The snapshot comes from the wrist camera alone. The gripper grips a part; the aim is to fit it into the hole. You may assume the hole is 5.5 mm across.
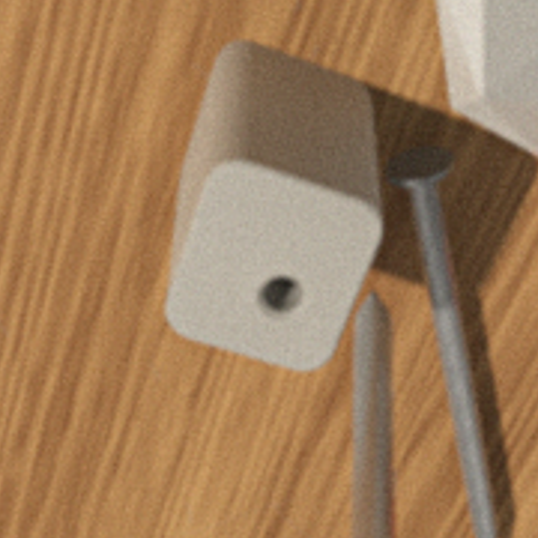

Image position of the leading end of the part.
(373, 293)
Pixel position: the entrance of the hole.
(283, 297)
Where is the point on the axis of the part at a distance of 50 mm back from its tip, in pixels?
(373, 514)
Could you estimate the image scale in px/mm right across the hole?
7.4
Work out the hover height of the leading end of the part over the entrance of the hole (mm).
4.4 mm
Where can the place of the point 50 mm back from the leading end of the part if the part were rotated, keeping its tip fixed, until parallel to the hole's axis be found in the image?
(392, 528)
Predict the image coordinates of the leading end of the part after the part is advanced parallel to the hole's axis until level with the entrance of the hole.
(372, 276)
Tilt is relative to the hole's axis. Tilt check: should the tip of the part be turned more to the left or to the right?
left
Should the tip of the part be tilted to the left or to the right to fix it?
The tip should be tilted to the left.
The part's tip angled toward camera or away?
away
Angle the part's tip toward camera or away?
toward
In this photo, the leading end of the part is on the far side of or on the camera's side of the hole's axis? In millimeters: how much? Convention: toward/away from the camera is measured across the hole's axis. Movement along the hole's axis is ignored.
Camera's side, 2.7 mm
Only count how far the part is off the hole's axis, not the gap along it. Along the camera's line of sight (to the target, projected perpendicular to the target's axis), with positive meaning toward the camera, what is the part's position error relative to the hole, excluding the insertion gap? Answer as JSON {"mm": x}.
{"mm": 2.7}
